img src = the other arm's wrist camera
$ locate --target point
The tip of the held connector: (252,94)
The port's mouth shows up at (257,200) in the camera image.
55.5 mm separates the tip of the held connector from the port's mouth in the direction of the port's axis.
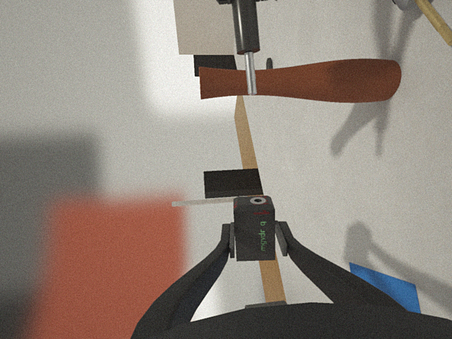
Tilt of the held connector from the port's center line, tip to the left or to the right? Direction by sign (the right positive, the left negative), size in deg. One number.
4

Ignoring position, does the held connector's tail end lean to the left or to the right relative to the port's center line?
left

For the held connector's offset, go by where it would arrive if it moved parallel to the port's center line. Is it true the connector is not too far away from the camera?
Yes

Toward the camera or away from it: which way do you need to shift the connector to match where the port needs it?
Away

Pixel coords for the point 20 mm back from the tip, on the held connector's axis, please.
(248,46)

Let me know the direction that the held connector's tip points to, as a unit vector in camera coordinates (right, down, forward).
[0.13, 0.97, 0.22]

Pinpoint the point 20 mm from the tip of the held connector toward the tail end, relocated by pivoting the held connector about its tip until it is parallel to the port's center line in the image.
(251,45)
